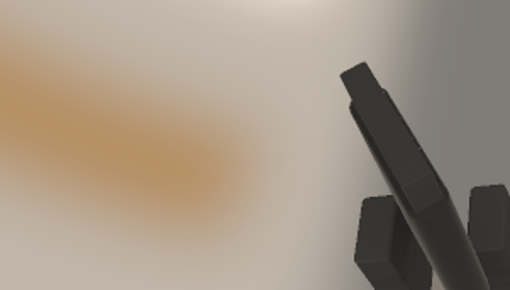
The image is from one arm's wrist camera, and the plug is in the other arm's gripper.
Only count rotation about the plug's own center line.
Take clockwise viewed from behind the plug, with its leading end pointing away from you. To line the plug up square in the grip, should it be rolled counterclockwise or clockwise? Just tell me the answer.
Counterclockwise

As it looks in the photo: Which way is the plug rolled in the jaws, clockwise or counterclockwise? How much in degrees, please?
31 degrees counterclockwise

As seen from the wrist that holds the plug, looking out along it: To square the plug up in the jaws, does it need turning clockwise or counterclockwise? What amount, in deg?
31 degrees counterclockwise
